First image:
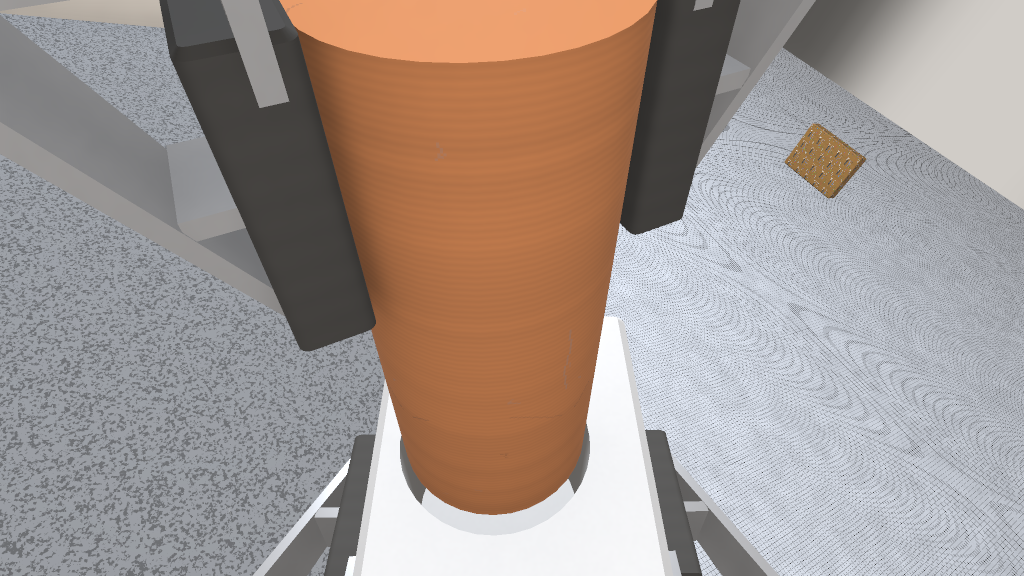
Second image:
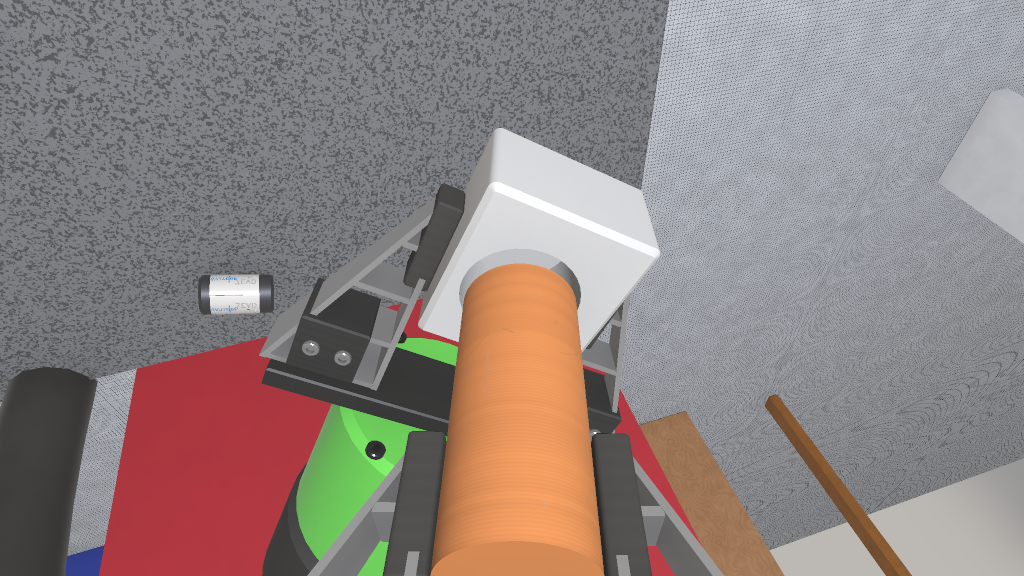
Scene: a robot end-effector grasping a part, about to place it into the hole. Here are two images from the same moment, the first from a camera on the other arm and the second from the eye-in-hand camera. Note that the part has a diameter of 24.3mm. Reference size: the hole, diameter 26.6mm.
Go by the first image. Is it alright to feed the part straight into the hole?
Yes. It's lined up and straight, so guide it straight in.
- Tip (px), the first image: (494, 426)
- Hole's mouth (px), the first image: (495, 438)
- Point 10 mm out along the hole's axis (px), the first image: (492, 399)
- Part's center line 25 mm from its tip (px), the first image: (487, 304)
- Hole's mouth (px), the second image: (519, 297)
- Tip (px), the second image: (519, 308)
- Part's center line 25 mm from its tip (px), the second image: (519, 401)
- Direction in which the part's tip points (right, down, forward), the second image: [0.02, -0.65, 0.76]
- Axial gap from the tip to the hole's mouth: 3 mm
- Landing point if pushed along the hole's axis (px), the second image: (519, 297)
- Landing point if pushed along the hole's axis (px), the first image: (495, 438)
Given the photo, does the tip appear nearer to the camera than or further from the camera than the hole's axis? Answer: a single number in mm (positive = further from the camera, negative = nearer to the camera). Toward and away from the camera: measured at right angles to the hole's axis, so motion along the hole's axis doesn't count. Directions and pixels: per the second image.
0
